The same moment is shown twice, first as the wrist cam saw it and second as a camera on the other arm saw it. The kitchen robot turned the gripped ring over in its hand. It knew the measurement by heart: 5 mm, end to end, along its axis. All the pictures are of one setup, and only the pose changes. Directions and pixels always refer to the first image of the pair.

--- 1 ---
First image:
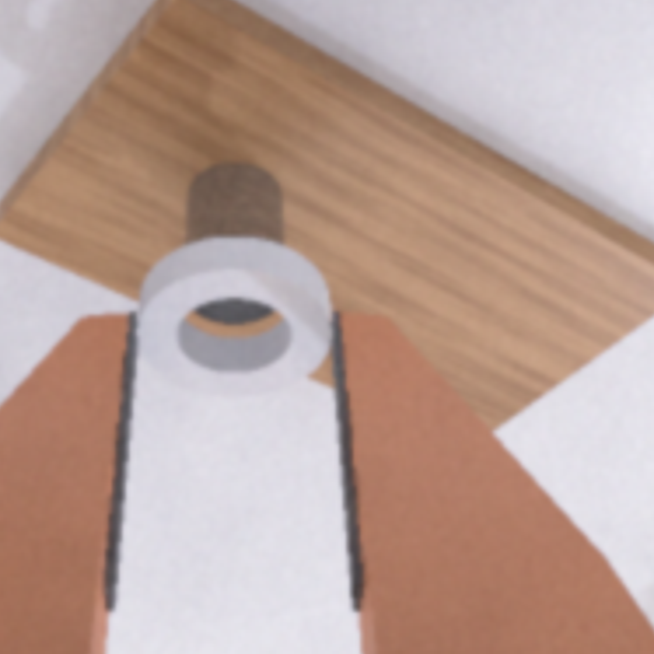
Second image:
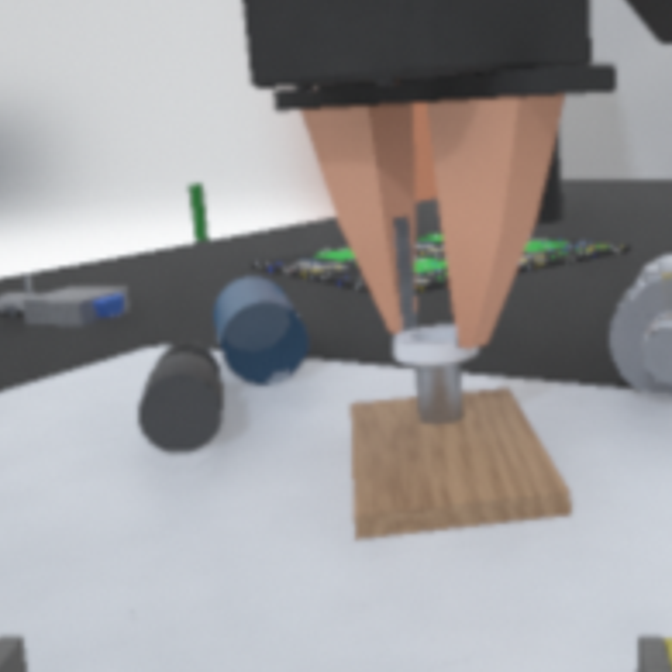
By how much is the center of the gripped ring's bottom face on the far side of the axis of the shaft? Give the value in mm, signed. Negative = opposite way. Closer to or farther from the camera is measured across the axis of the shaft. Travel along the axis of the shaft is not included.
0.0
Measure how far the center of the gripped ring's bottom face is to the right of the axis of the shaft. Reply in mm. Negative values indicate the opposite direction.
0.0
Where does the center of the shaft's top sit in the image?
(234, 290)
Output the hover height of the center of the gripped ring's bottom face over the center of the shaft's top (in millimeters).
1.7 mm

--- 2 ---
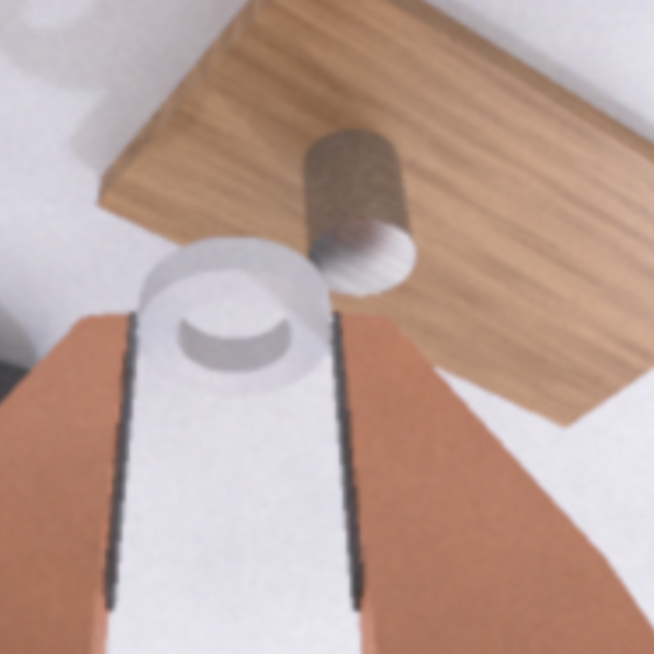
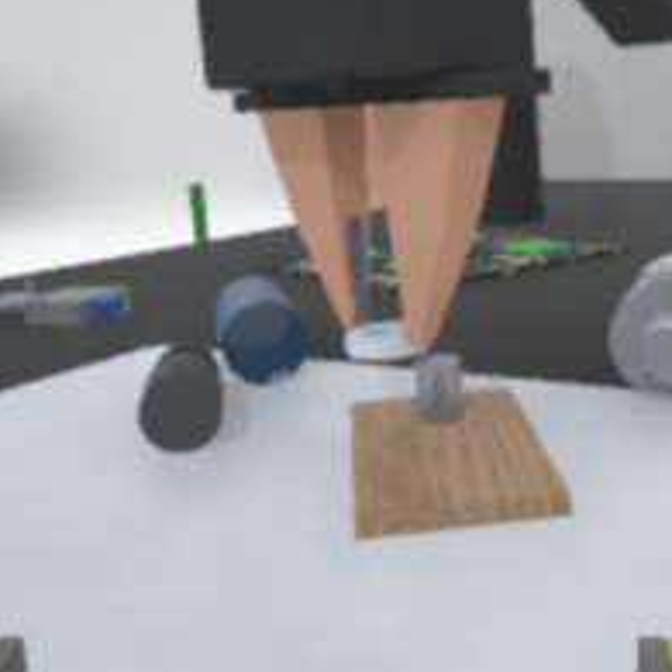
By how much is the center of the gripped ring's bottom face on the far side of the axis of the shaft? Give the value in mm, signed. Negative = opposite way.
4.0
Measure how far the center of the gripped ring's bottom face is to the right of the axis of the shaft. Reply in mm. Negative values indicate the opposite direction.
-14.6
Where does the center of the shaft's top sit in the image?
(361, 258)
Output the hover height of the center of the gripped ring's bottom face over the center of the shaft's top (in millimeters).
1.9 mm

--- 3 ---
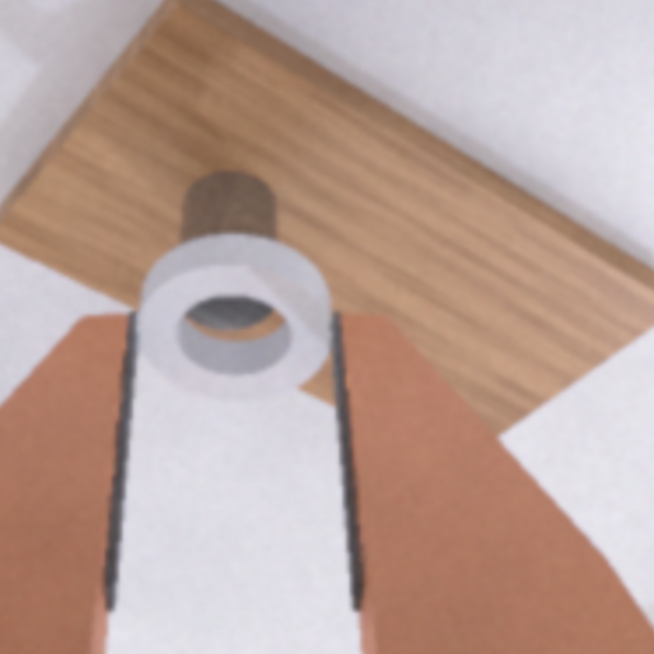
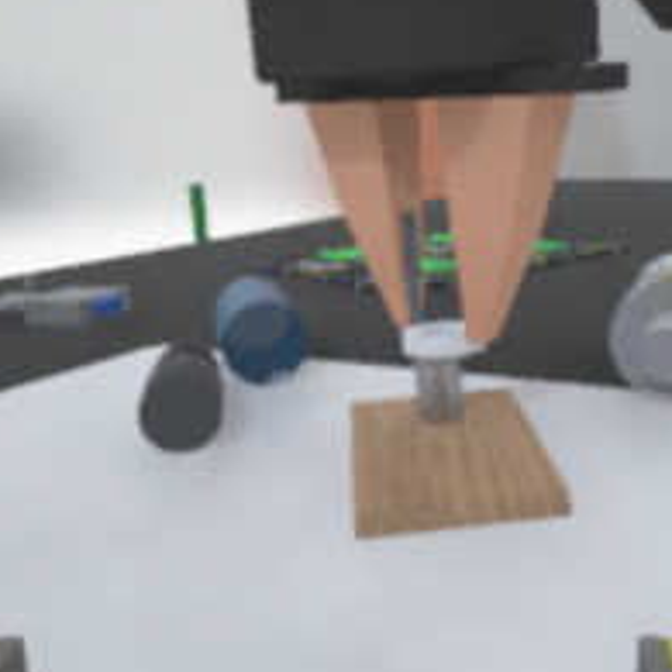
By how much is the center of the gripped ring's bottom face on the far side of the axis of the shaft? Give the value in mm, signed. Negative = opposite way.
-2.0
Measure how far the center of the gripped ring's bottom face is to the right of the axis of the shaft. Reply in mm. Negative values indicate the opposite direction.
1.1
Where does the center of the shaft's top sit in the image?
(226, 296)
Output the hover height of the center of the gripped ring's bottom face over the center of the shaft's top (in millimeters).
2.9 mm
